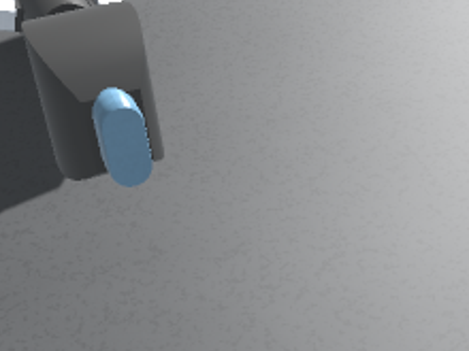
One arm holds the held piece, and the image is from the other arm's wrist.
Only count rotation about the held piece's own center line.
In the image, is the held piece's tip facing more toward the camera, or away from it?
Toward
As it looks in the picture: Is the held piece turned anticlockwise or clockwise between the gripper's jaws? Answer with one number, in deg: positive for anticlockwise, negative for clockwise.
17.7
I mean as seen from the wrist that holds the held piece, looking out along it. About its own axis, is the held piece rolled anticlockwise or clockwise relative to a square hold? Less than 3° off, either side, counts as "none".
Clockwise
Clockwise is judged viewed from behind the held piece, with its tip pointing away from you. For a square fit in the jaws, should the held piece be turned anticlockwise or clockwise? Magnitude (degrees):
Anticlockwise, 17.7°
